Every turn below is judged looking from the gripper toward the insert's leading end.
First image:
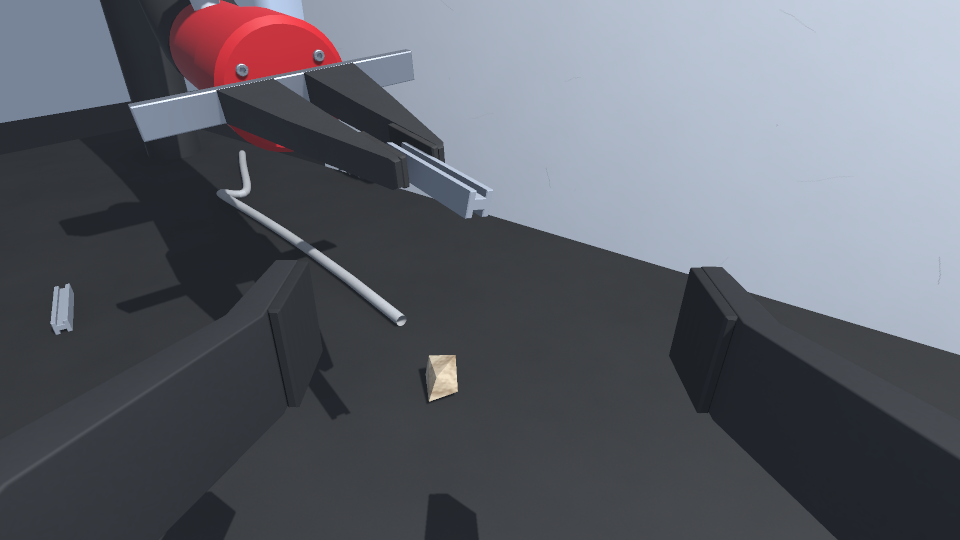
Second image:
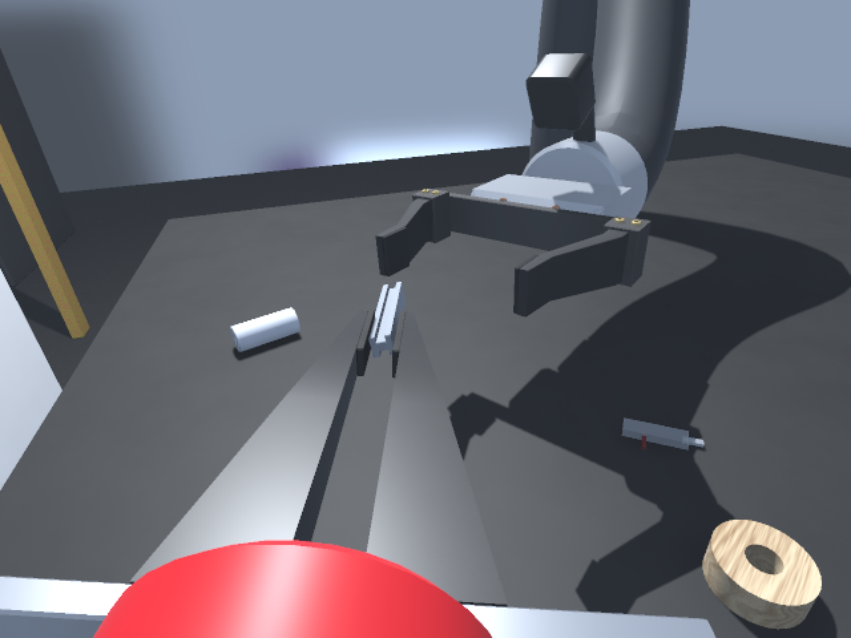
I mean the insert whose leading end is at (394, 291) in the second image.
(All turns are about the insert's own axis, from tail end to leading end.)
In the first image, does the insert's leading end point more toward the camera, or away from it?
Toward

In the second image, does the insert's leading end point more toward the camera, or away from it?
Away

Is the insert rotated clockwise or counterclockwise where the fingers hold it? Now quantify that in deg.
15 degrees counterclockwise
